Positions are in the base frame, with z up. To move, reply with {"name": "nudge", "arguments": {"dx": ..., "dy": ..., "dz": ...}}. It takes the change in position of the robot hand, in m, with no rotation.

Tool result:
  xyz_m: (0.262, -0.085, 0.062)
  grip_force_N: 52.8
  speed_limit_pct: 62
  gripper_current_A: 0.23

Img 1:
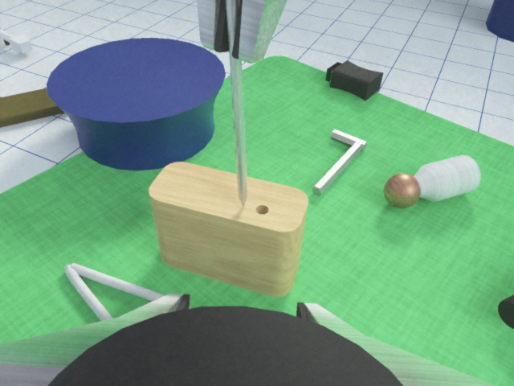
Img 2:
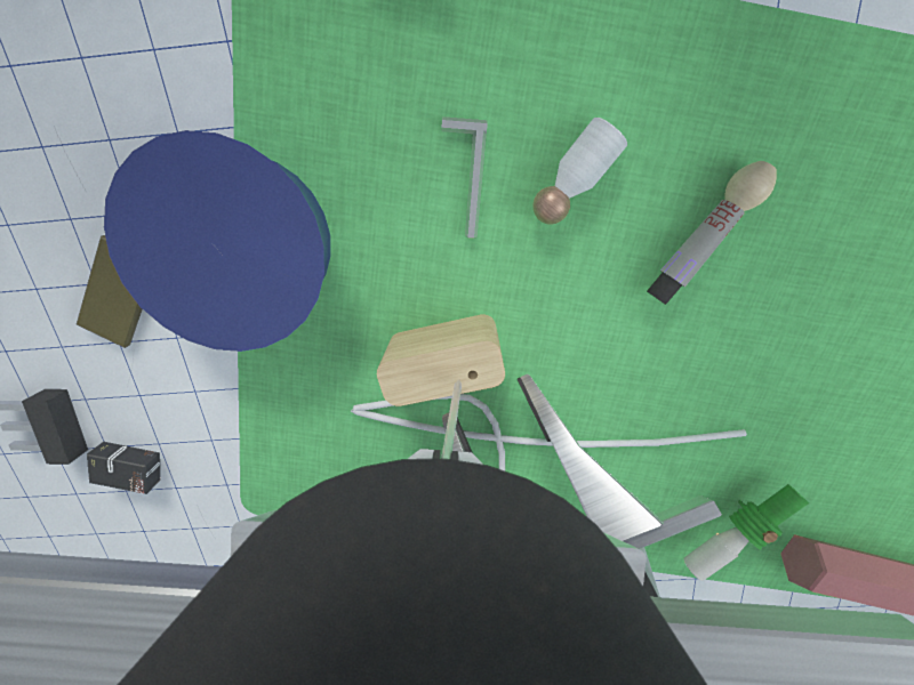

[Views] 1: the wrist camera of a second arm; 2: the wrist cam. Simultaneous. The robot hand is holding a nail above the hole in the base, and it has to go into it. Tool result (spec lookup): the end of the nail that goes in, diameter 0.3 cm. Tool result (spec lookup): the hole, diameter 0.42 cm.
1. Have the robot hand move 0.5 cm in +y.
{"name": "nudge", "arguments": {"dx": 0.000, "dy": 0.005, "dz": 0.000}}
